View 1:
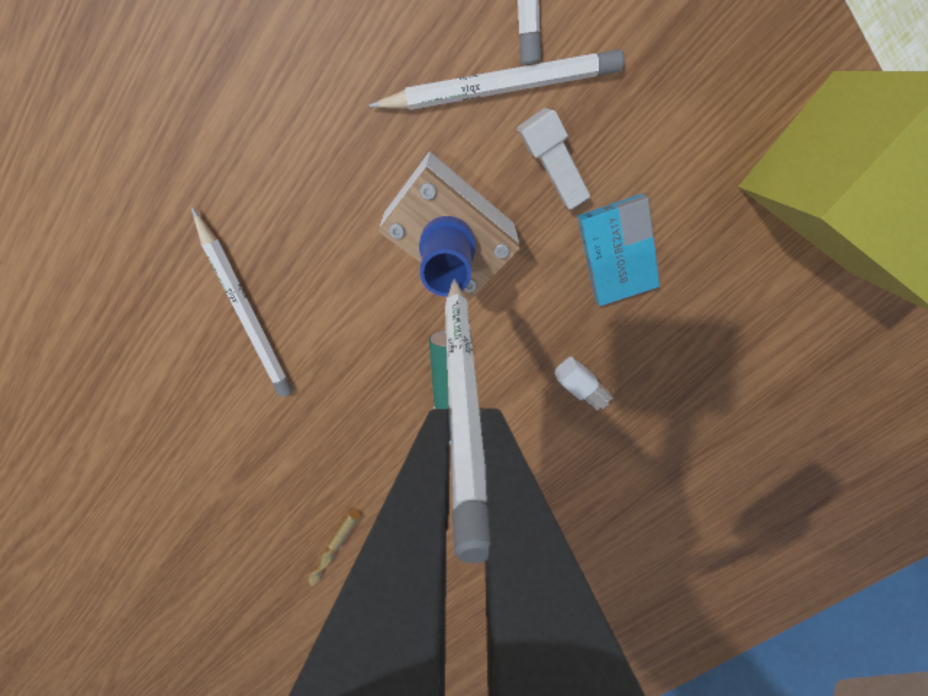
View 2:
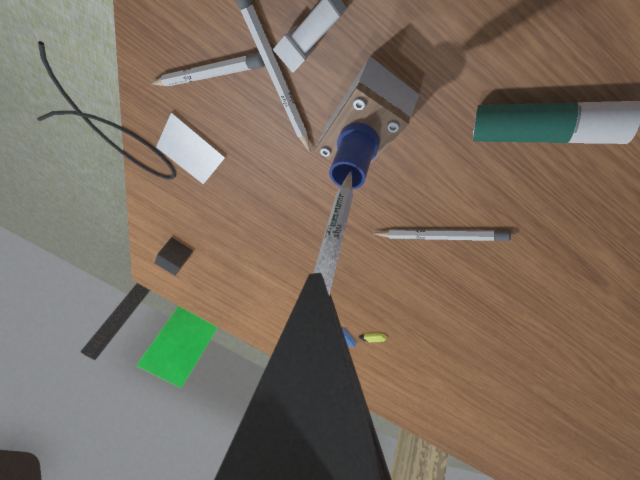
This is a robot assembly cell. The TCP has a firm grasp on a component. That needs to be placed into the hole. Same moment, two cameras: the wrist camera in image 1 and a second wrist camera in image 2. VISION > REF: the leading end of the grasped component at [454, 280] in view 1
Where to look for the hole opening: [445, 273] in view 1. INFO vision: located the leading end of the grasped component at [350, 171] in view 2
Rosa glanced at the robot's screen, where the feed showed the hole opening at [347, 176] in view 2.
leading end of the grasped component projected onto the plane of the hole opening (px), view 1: [454, 279]
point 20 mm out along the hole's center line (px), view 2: [336, 205]
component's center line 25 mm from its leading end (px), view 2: [341, 207]
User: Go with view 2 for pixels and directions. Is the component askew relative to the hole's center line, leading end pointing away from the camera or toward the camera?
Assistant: away
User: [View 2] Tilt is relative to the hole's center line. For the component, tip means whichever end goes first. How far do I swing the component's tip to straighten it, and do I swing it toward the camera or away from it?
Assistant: 4°, toward the camera
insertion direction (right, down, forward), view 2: [0.28, -0.79, 0.55]
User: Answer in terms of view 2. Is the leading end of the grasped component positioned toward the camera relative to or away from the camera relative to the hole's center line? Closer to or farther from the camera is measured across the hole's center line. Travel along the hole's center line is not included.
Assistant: toward
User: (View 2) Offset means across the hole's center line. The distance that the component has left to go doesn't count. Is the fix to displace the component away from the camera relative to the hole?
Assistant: Yes
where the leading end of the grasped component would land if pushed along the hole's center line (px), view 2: [350, 171]
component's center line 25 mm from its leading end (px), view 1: [457, 319]
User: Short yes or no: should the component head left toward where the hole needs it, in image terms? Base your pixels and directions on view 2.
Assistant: Yes
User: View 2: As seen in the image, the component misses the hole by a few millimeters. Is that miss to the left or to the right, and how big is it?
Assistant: To the right, 1 mm
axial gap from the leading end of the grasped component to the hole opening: 0 mm
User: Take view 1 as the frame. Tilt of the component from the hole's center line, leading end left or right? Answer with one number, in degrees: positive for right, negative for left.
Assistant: -3
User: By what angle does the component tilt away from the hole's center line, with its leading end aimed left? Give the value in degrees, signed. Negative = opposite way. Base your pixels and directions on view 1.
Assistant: 3
